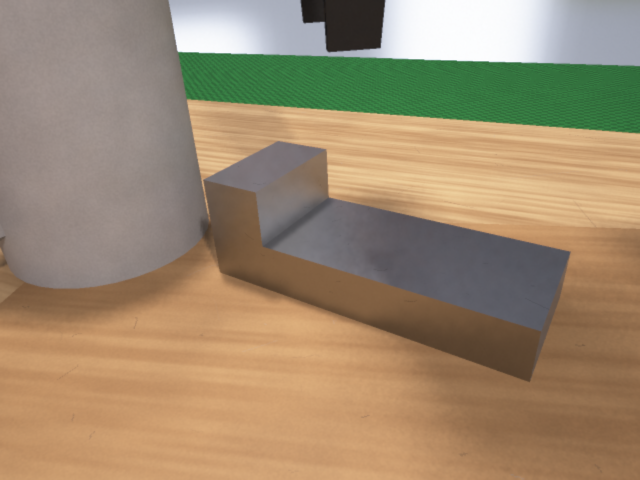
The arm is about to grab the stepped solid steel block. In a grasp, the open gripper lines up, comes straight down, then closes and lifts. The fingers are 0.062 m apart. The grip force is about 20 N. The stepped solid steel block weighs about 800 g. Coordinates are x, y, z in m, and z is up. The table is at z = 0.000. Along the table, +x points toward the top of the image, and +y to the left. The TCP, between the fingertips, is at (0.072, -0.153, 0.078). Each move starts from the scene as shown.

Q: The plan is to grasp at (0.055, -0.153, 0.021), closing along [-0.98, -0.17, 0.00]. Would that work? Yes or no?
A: No

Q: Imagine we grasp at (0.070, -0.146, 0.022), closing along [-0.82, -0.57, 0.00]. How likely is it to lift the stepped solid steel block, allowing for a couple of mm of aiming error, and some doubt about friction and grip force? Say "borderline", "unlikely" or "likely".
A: borderline

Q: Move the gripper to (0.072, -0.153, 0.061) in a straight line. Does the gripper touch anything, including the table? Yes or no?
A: No

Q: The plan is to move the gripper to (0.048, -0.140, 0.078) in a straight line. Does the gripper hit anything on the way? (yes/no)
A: no
